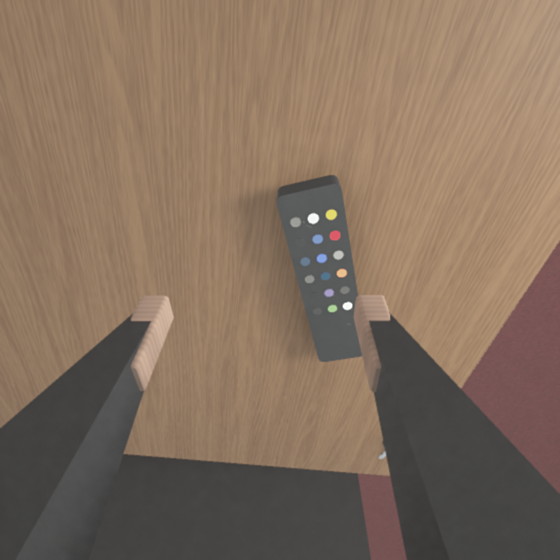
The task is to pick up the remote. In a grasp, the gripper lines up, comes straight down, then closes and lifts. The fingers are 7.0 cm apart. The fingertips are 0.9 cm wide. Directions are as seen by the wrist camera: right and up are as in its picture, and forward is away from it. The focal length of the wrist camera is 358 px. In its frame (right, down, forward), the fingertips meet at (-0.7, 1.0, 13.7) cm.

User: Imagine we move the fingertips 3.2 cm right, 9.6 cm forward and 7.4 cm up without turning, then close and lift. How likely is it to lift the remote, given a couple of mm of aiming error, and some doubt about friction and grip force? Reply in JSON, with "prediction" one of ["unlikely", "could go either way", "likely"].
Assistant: {"prediction": "unlikely"}

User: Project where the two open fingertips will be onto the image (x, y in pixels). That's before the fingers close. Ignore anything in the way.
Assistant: (265, 182) and (373, 180)

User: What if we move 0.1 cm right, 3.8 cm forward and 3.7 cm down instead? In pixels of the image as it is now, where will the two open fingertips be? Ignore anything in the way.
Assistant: (196, 377) and (340, 377)

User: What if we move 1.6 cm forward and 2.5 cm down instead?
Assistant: (182, 362) and (346, 363)

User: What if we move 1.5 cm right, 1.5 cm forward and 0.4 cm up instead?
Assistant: (218, 295) and (383, 295)

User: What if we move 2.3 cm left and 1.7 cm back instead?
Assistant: (88, 311) and (295, 310)
